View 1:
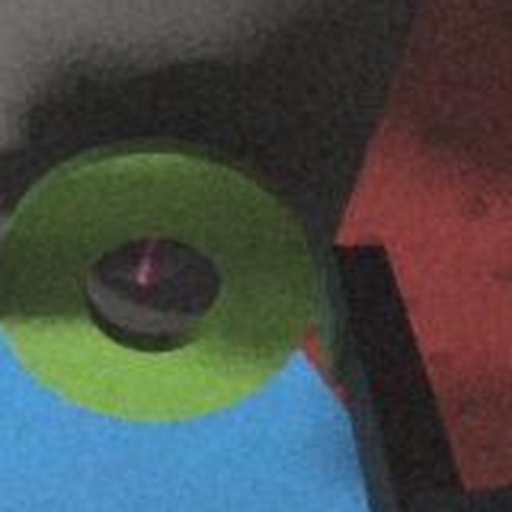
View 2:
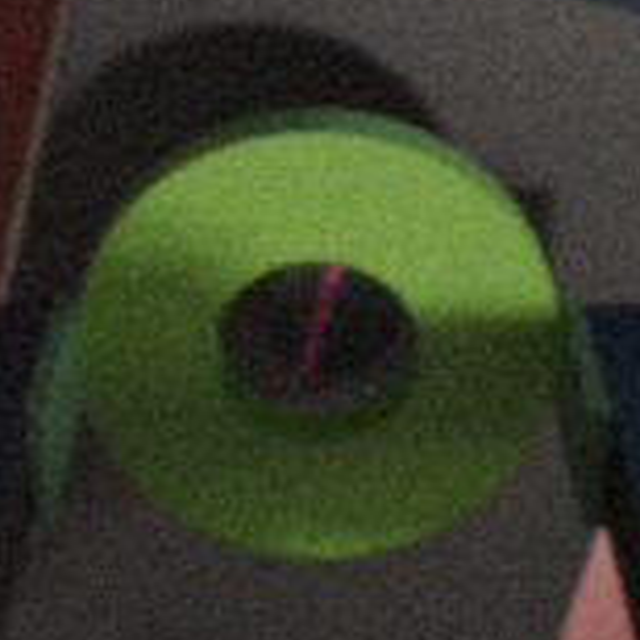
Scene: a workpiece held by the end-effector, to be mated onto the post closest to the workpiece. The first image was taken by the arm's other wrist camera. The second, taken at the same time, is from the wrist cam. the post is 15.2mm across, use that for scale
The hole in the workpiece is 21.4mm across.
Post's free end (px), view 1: (144, 243)
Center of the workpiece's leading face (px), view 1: (154, 278)
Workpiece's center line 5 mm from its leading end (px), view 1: (154, 295)
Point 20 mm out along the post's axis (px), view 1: (143, 312)
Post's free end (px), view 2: (331, 315)
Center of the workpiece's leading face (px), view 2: (316, 323)
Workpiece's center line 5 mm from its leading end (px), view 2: (316, 350)
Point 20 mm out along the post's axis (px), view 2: (333, 428)
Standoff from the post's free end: 6.0 mm
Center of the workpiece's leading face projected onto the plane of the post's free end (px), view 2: (316, 292)
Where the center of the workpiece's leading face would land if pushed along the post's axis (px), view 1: (154, 258)

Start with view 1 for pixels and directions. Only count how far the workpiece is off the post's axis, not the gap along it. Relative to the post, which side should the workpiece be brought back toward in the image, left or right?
Left

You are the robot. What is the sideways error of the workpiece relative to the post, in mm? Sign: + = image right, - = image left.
+1.6 mm

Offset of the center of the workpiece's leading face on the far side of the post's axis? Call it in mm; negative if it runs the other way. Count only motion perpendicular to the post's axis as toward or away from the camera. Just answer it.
2.8

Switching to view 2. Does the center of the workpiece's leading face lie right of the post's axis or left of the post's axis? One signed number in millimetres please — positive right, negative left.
-1.6

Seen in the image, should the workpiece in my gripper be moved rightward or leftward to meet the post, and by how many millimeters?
Rightward, 1.6 mm
